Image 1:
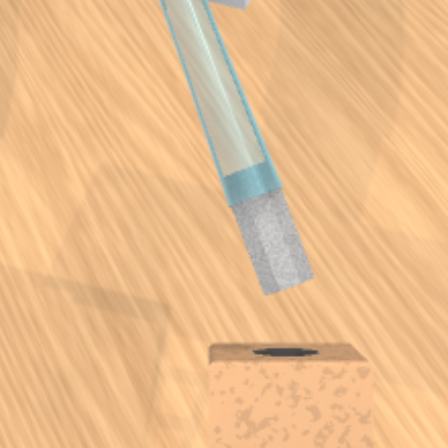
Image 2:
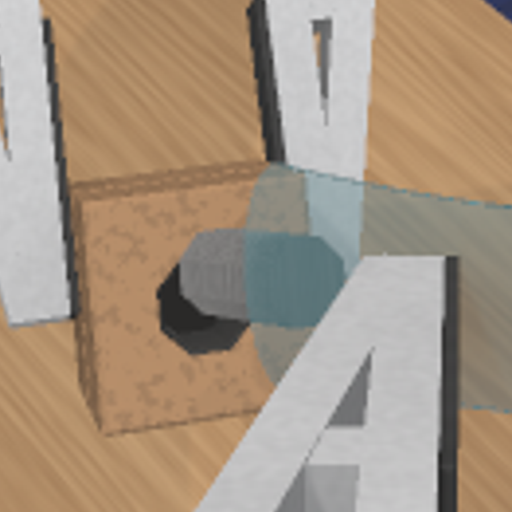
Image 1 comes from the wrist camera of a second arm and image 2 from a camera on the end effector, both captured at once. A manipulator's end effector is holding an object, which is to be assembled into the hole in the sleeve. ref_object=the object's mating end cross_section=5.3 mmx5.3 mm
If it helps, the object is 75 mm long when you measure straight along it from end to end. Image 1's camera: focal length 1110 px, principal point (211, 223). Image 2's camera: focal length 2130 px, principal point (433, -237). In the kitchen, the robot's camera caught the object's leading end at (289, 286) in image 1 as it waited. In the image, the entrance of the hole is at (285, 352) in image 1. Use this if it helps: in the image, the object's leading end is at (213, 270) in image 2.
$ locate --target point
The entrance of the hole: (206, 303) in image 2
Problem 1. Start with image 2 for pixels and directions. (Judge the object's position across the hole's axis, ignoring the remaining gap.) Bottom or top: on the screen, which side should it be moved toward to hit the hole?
bottom
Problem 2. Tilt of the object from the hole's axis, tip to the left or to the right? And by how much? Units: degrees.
Left, 20.4 deg
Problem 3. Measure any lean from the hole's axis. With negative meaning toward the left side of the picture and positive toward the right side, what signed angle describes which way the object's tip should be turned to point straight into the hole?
+20.4°
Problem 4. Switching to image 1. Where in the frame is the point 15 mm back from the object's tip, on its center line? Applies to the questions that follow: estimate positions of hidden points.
(237, 147)
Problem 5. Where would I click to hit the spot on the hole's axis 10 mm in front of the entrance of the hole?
(285, 255)
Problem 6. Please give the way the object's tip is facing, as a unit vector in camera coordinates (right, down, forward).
[0.35, 0.94, -0.01]
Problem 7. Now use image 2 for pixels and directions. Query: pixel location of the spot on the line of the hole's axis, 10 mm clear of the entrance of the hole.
(226, 320)
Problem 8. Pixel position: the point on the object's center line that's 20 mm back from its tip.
(372, 290)
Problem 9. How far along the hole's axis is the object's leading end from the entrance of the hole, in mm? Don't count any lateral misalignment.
7 mm
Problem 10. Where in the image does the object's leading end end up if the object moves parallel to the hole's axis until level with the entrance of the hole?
(200, 260)
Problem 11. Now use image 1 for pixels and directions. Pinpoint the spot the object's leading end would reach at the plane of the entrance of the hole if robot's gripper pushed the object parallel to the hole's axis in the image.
(289, 355)
